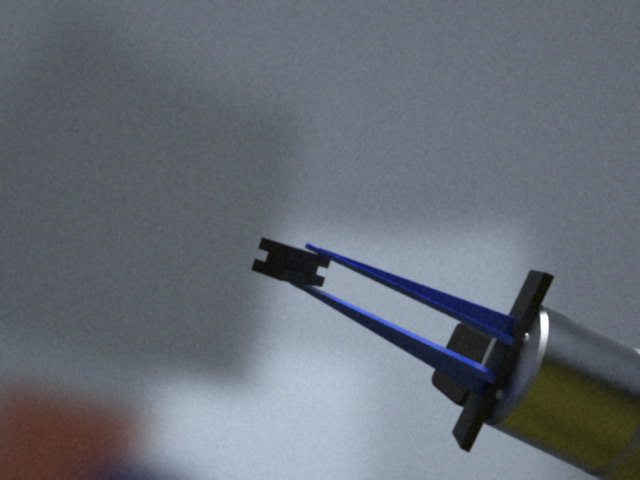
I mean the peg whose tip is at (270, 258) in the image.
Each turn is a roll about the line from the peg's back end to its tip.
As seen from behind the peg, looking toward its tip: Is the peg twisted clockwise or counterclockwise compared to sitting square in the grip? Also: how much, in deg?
8 deg clockwise
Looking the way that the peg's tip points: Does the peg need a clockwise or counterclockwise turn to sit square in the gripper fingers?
Counterclockwise
